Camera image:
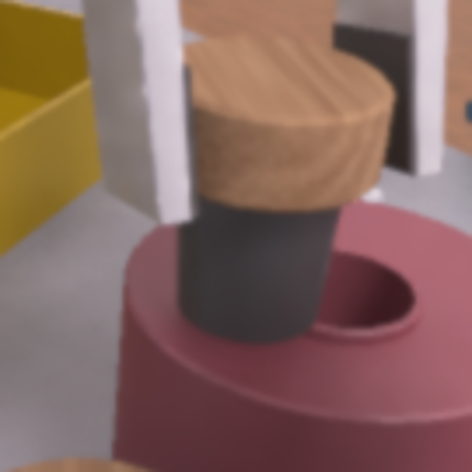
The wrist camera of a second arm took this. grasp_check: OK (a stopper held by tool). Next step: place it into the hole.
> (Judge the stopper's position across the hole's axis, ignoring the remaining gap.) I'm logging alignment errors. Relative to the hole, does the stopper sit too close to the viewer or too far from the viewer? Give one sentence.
It sits too close to the viewer.

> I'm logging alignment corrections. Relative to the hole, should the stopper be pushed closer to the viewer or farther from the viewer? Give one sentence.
It should be pushed farther from the viewer.

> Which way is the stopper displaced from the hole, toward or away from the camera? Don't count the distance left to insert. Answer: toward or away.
toward

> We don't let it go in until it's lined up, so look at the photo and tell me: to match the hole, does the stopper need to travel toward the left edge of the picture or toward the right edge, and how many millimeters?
Toward the right edge, 15.9 mm

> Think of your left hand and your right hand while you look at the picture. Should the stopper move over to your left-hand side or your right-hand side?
It should move over to the right-hand side.
